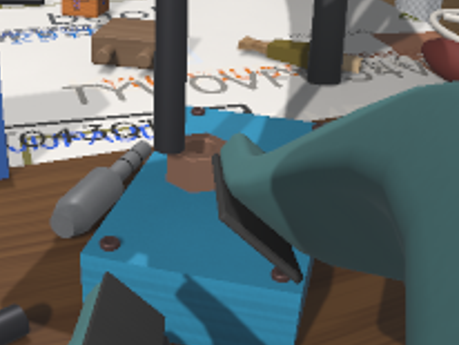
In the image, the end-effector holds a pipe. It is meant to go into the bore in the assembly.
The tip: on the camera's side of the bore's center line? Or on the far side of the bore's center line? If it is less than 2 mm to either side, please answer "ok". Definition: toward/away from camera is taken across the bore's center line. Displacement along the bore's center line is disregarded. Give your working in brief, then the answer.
Tip at (169, 147), bore at (199, 145)
Gap along the axis ≈ 2.6 mm
Pushed straight in, it lands at (169, 156)
Its miss has a component of 11.9 px towards the camera
Scale that way ≈ 1.62 px/mm
Offset = 11.9 / 1.62 = 7.3 mm
Final answer: camera's side

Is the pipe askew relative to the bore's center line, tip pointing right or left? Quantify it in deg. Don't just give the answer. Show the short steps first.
Tip at (169, 147)
30 mm back along its center line: (171, 40)
If it were straight, that would be at (171, 40)
The difference has a component of 0.0 px left
At about 3.97 px/mm, that's 0.0 / 3.97 = 0.0 mm
Its rear end leans asin(0.0 / 30) = 0° that way
Final answer: 0°

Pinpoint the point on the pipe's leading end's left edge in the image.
(153, 147)

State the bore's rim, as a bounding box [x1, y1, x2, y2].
[183, 138, 215, 152]

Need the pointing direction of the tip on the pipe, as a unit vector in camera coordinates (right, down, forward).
[-0.01, 0.91, 0.42]

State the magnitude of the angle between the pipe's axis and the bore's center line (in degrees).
0°
